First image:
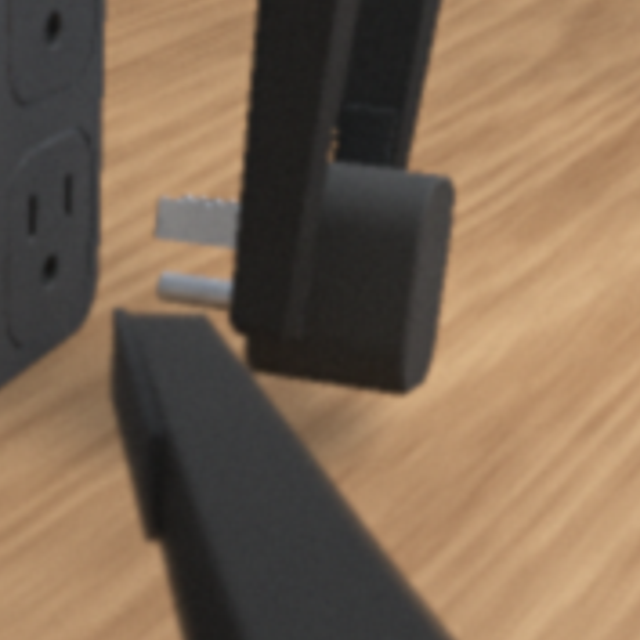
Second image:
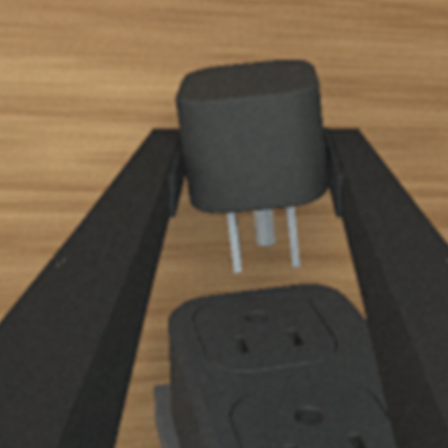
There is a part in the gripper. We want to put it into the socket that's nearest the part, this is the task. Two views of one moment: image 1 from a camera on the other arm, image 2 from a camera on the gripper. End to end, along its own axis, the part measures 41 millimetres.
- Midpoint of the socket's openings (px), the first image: (50, 237)
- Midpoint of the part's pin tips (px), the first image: (164, 249)
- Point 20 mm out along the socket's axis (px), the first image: (165, 257)
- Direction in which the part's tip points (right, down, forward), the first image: [-0.92, -0.15, 0.36]
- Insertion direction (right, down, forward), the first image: [-0.87, -0.18, 0.46]
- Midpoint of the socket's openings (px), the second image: (263, 329)
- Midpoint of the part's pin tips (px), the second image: (266, 254)
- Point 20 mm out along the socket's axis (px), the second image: (263, 251)
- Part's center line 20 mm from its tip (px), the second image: (257, 171)
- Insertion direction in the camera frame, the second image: [0.00, 0.96, 0.29]
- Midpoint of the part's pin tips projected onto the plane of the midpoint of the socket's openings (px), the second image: (266, 332)
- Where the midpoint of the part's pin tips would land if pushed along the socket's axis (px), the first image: (49, 229)
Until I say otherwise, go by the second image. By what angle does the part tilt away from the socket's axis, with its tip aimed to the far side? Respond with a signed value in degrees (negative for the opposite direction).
1
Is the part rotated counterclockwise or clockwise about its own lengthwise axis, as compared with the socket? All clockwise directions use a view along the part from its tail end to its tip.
Clockwise
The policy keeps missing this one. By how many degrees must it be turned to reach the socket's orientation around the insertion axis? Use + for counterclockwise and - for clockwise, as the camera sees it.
15°
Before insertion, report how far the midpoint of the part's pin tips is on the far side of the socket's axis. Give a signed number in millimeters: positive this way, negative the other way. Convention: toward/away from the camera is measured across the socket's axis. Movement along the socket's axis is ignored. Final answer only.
-1
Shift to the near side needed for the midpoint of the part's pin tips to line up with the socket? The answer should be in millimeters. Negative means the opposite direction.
-1
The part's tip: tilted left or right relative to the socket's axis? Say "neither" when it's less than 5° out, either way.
Right
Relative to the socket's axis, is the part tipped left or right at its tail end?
Left
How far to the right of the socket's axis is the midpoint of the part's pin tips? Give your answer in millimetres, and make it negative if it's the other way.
1
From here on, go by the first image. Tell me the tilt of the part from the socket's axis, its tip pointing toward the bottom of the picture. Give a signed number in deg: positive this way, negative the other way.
2
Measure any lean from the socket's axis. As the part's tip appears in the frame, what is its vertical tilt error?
Tip tilted down
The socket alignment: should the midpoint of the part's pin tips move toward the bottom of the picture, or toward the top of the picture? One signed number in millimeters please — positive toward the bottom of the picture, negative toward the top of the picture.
1
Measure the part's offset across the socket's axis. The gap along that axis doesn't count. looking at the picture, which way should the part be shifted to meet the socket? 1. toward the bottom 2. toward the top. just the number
1
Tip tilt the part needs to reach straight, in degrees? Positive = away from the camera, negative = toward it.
+6°
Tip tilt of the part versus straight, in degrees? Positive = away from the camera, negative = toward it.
-6°
